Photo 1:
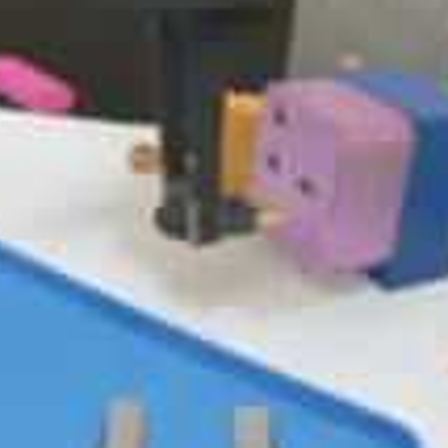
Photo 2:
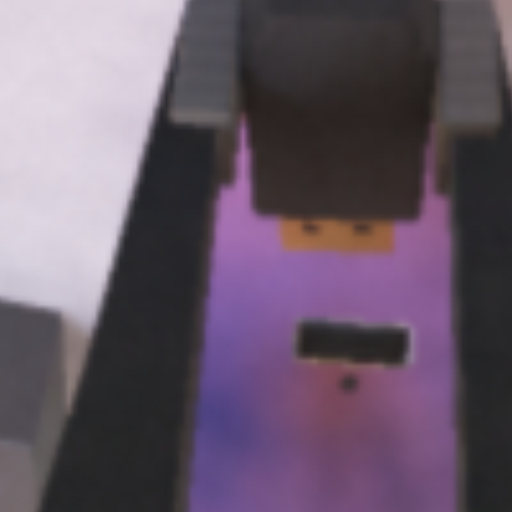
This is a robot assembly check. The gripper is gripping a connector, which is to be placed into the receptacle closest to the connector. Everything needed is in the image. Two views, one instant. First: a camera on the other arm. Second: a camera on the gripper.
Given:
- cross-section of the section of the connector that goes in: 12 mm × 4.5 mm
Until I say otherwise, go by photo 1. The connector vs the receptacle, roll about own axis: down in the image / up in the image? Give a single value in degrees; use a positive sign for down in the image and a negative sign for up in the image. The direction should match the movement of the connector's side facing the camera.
-3
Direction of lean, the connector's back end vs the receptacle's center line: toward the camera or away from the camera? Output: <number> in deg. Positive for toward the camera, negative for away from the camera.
1
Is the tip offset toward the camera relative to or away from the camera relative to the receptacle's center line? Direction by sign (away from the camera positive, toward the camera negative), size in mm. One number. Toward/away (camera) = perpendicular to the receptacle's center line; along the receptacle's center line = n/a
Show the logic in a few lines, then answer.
Photo 1: tip at (275,210), receptacle at (305,188)
Photo 2: tip at (337,235), receptacle at (352,342)
Let g be the gap along the axis, d the offset away from photo 1's camera, and s the offset downward in photo 1
s ≈ 6.8 mm
In photo 1 it looks 12.1 mm out along the axis: 0.85 g + 0.53 d - 0.01 s = 12.1
In photo 2 it looks -1.8 mm across the axis (right is positive): 0.9 d - 0.44 s = -1.8
Solving: g = 13.5 mm, d = 1.3 mm
Answer: 1.3
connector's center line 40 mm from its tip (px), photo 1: (176,220)
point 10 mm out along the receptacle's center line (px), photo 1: (282,191)
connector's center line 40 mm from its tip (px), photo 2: (339,26)
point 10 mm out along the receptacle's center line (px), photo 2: (352,303)
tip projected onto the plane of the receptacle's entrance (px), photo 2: (337,291)
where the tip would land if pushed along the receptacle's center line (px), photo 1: (306,206)
